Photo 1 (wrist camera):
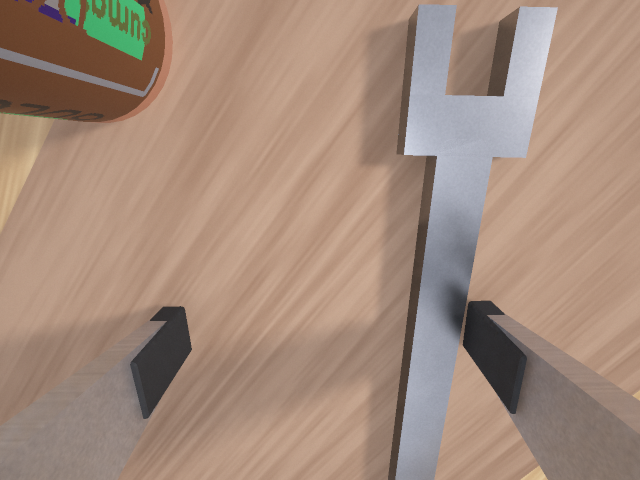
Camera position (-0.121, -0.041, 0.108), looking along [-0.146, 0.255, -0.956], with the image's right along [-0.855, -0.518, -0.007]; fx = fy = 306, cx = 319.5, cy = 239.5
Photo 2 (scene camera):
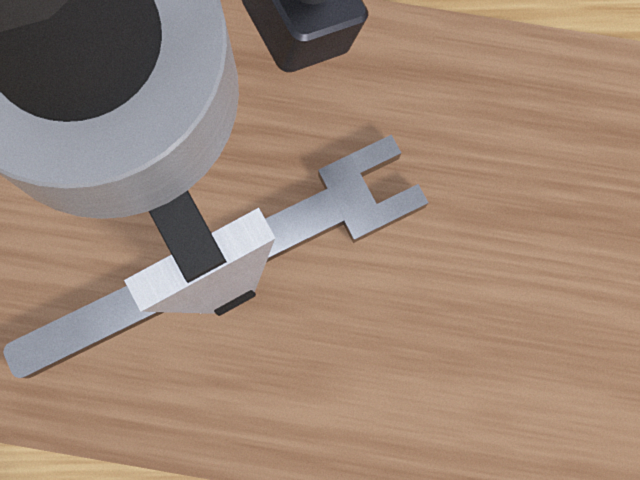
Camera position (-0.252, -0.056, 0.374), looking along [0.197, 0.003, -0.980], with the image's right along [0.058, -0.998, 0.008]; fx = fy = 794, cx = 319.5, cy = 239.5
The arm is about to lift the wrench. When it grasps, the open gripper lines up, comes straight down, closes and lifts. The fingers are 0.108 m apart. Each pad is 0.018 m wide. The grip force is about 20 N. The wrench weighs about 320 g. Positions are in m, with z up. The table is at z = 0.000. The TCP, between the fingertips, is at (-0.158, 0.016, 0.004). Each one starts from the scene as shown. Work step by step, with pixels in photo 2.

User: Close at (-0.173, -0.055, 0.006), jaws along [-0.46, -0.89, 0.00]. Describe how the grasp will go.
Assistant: Open fingertips: (225, 173) and (420, 288)
Their height above the table: 0.006 m
Way in: clear.
The fingers overlap it by 0.005 m from their tips.
Width at the pads: 0.044 m
Once gripped, the pads press on it head-on.
Weight: about 320 g
Center of mass: (233, 256), 0.041 m horizontally from the middle of where it's gripped
The pads can hold that.
Answer: It's held firmly, and lifts cleanly.

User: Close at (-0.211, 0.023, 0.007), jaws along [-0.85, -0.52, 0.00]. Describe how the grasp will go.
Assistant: Open fingertips: (99, 199) and (201, 403)
Their height above the table: 0.007 m
Way in: clear.
The fingers overlap it by 0.004 m from their tips.
Width at the pads: 0.016 m
Once gripped, the pads press on it head-on.
Weight: about 320 g
Center of mass: (233, 256), 0.044 m horizontally from the middle of where it's gripped
The pads can hold that.
Answer: It's held firmly, and lifts cleanly.

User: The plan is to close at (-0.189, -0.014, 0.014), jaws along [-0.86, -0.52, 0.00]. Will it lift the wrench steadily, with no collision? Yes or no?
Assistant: Open fingertips: (180, 155) and (285, 360)
Their height above the table: 0.014 m
Way in: clear.
Between the pads: nothing. They close 0.004 m short of it.
Answer: No

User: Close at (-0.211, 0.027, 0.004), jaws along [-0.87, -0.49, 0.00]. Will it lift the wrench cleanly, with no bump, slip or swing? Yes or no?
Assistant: Open fingertips: (97, 200) and (189, 407)
Their height above the table: 0.004 m
Way in: clear.
The fingers overlap it by 0.006 m from their tips.
Width at the pads: 0.016 m
Once gripped, the pads press on it head-on.
Weight: about 320 g
Center of mass: (233, 256), 0.047 m horizontally from the middle of where it's gripped
The pads can hold that.
Answer: Yes

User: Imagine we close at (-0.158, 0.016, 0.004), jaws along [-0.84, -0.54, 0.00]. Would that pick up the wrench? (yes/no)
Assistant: Open fingertips: (125, 99) and (228, 289)
Their height above the table: 0.004 m
Way in: clear.
The fingers overlap it by 0.006 m from their tips.
Width at the pads: 0.018 m
Once gripped, the pads press on it head-on.
Weight: about 320 g
Center of mass: (233, 256), 0.010 m horizontally from the middle of where it's gripped
The pads can hold that.
Answer: yes

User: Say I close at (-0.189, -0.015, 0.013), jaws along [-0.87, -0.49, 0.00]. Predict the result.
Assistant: Open fingertips: (185, 155) and (282, 363)
Their height above the table: 0.013 m
Way in: clear.
Between the pads: nothing. They close 0.003 m short of it.
Answer: The fingers miss it, and close on air.
